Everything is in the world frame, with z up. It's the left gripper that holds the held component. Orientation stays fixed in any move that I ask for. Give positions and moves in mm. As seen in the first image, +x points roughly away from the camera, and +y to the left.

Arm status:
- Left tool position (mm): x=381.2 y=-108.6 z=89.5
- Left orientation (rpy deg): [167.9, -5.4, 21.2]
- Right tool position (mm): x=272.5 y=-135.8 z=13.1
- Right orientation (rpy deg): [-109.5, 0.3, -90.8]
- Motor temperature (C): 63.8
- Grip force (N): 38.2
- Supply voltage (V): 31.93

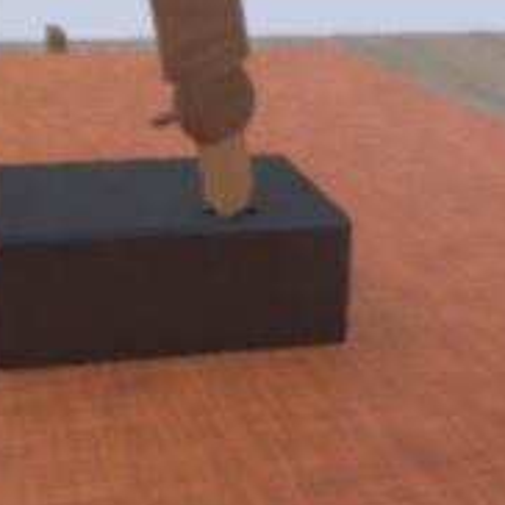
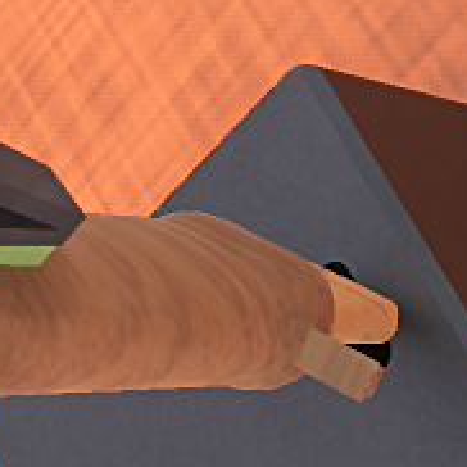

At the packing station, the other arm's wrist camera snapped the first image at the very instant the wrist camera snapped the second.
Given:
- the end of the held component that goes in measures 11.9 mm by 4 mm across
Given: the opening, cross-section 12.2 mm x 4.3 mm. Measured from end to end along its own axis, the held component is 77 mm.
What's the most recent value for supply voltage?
31.93 V
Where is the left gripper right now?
x=381.2 y=-108.6 z=89.5
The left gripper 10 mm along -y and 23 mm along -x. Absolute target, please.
x=358.2 y=-118.6 z=89.5
